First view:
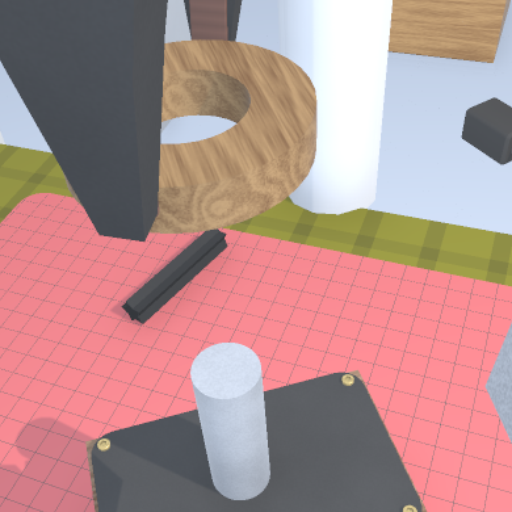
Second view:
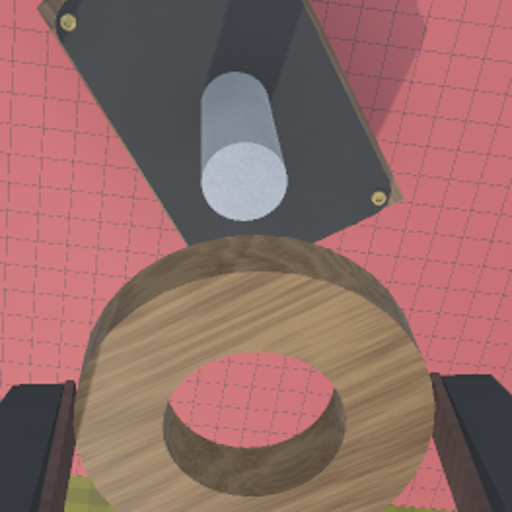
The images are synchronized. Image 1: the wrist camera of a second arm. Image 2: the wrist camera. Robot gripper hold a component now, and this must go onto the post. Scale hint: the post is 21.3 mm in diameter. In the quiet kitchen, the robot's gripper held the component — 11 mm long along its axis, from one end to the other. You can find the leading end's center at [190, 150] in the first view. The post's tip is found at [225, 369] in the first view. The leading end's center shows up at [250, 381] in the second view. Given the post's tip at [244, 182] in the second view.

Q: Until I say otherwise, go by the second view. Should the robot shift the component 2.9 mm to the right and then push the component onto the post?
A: Yes. It's already straight, so go ahead.
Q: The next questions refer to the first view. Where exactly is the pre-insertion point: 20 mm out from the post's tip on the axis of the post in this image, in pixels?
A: [219, 326]
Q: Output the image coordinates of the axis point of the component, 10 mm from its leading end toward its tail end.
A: [183, 109]
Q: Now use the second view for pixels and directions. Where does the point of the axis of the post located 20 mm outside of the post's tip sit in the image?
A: [248, 217]
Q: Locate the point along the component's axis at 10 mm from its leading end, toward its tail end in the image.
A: [254, 422]
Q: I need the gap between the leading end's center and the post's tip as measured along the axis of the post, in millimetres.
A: 80.1
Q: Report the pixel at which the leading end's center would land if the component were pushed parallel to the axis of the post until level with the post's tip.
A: [232, 183]
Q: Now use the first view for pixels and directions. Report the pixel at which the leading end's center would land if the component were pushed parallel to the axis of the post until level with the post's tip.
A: [224, 377]
